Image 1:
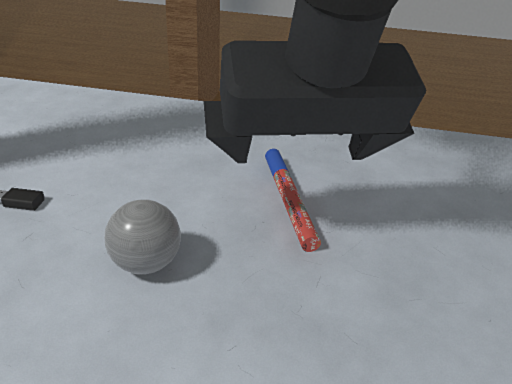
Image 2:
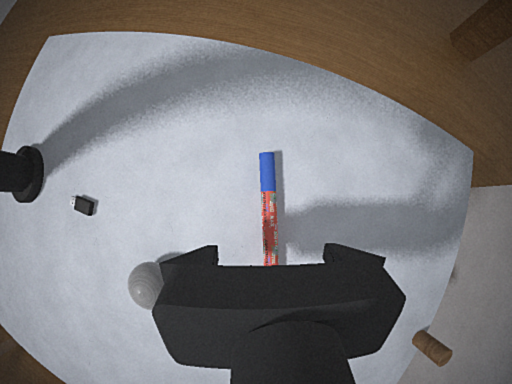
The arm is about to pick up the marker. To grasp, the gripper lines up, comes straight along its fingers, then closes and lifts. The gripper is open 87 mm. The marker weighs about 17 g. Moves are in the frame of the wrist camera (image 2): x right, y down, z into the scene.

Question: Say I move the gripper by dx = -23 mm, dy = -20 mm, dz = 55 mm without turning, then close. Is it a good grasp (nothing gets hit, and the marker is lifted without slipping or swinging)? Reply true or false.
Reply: true

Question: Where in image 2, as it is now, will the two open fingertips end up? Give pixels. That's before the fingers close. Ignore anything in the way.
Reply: (204, 220) and (287, 220)
